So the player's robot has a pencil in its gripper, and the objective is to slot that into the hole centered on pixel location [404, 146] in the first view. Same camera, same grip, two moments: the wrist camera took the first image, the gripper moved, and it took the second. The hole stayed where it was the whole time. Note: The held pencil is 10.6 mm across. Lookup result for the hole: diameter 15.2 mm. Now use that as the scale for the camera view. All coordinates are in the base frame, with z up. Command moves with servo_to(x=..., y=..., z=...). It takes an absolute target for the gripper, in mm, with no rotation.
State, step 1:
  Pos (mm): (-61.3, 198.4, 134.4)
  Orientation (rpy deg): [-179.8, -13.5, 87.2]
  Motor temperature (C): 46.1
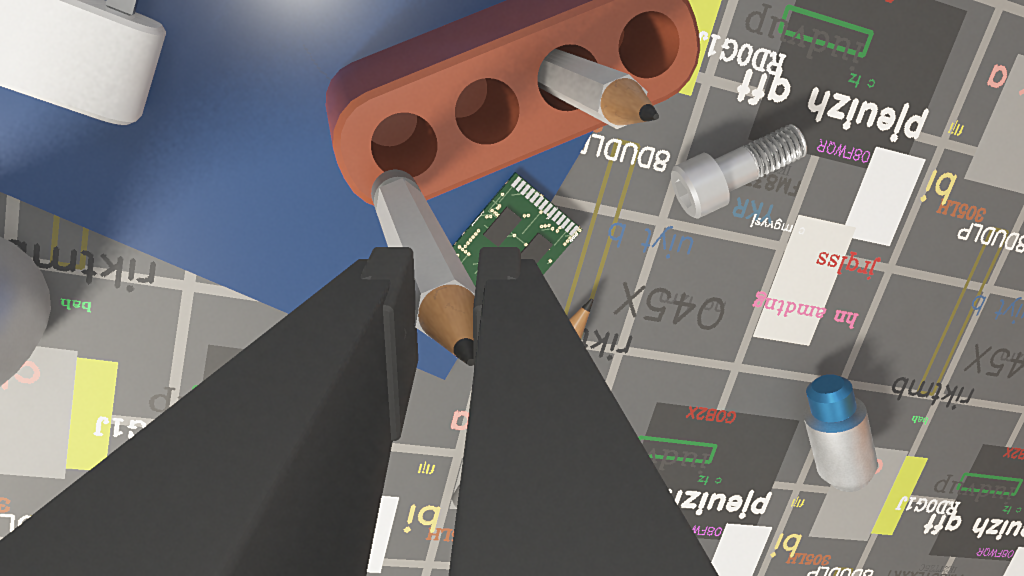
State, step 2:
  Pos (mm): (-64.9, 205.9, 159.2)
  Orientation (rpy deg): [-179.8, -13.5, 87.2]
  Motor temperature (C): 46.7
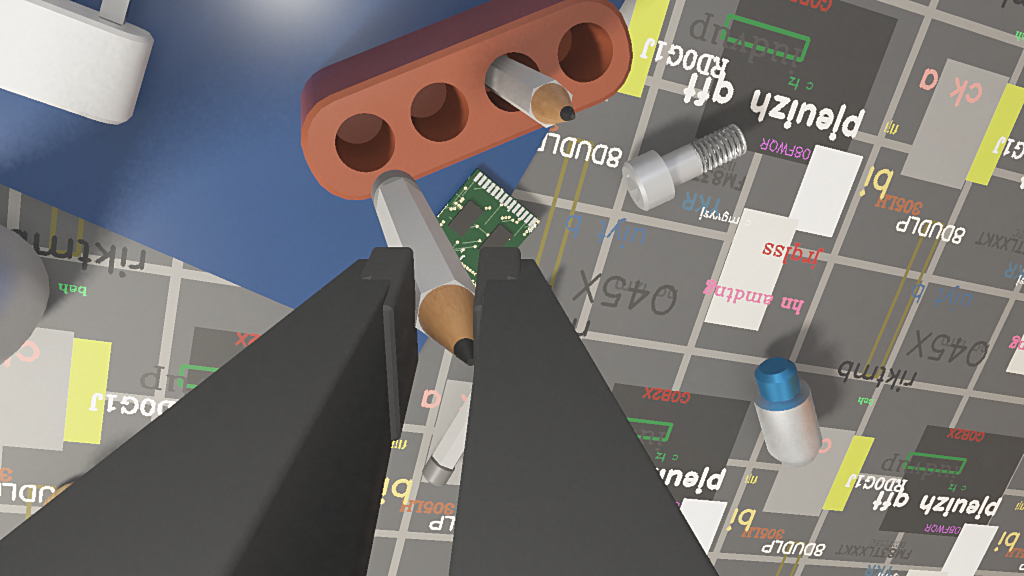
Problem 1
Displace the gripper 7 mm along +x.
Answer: servo_to(x=-57.9, y=205.9, z=159.2)

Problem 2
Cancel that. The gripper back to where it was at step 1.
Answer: servo_to(x=-61.3, y=198.4, z=134.4)
